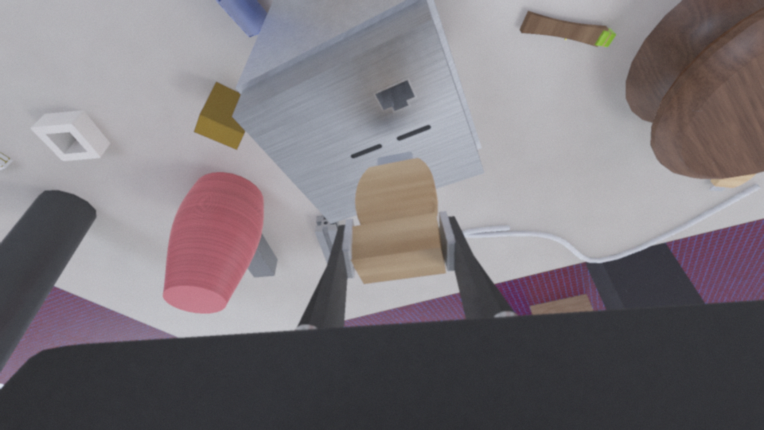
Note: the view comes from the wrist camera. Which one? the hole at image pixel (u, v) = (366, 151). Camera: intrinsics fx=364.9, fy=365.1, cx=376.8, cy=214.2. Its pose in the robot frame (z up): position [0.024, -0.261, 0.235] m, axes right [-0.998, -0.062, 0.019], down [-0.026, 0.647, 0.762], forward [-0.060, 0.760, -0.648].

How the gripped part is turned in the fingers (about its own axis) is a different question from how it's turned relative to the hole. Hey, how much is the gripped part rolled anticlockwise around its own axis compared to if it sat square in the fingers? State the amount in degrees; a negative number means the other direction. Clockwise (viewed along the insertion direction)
9.5
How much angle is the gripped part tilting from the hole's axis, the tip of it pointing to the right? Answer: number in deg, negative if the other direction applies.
1.3
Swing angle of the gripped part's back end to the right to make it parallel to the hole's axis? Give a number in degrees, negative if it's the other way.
1.3
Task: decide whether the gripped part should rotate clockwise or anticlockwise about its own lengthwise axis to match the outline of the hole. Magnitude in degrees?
anticlockwise, 10.8°
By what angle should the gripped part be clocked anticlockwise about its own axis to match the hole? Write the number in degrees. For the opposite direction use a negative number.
10.8
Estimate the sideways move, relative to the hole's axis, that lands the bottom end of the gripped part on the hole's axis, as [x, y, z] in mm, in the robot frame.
[10.4, 6.1, 0.0]
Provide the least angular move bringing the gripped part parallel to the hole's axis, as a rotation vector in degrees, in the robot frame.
[0, -1, 0]
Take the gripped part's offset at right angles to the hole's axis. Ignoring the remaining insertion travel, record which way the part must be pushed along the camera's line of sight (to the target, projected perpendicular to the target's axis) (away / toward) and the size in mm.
Away, 5.1 mm
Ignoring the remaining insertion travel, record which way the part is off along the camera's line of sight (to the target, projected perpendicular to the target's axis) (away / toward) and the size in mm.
Toward, 5.1 mm
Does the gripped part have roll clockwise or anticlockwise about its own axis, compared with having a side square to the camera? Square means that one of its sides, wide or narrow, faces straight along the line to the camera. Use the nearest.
anticlockwise
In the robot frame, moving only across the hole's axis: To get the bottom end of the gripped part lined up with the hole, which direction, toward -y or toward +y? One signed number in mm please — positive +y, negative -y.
6.1
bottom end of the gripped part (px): (394, 156)
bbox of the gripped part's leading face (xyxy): [377, 151, 412, 161]
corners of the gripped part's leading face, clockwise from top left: (377, 157), (411, 151), (412, 155), (378, 161)
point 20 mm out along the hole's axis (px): (366, 186)
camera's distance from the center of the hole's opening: 14.9 cm
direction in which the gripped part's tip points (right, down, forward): [0.00, -0.76, 0.65]
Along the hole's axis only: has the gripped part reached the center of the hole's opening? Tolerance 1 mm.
no
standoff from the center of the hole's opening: 9.7 mm
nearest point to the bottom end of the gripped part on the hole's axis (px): (366, 167)
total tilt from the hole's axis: 1.4°
